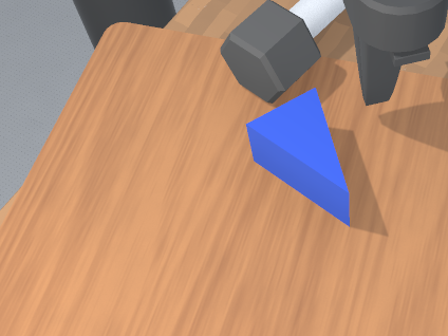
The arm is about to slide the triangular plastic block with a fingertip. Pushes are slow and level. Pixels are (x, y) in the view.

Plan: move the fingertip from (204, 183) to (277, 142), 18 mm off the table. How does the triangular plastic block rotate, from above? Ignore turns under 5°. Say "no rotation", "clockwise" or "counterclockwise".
clockwise
